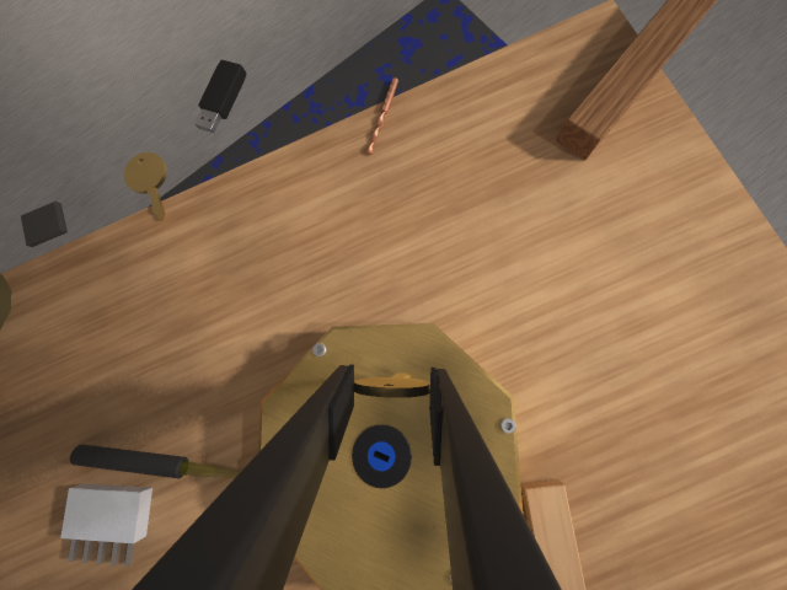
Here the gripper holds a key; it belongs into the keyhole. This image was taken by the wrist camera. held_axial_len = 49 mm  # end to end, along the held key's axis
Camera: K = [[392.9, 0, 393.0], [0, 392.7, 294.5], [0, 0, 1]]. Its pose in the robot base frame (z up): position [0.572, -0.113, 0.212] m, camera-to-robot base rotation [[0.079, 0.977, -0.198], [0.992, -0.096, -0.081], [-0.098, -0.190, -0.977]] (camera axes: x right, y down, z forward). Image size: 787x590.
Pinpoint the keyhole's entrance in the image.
(381, 456)
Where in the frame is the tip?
(404, 375)
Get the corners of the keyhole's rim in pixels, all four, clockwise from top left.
(375, 450), (389, 456), (387, 462), (372, 456)
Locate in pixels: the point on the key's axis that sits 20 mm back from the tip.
(398, 381)
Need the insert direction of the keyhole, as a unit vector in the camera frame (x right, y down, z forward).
[0.10, 0.19, 0.98]
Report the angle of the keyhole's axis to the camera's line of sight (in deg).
13
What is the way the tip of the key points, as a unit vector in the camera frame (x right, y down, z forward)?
[0.15, 0.09, 0.98]
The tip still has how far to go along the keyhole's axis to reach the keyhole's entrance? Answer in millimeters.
Unclear from nearly end-on: roughly 0 to 15 mm. A look from the side would settle it.
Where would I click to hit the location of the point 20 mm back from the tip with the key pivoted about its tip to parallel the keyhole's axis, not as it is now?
(401, 375)
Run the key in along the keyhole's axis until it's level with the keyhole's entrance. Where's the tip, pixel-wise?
(406, 375)
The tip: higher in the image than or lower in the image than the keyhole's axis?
higher
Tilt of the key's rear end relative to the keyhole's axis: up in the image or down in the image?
down
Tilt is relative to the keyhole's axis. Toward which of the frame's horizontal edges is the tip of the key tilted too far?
Toward the top edge
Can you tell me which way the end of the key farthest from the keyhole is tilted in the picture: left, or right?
Left
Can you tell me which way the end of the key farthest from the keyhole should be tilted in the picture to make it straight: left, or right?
Right
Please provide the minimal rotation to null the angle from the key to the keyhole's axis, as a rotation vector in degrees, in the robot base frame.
[-4, -6, 0]
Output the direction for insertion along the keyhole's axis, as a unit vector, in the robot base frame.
[0.00, 0.00, -1.00]
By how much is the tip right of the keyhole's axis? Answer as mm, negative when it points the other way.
11.6
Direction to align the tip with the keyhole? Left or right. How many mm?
11.6 mm left
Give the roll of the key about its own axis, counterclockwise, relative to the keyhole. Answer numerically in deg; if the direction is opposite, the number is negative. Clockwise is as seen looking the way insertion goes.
19
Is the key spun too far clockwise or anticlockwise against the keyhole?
anticlockwise
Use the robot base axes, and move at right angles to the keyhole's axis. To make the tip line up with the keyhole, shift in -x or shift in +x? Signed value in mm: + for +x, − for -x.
35.2
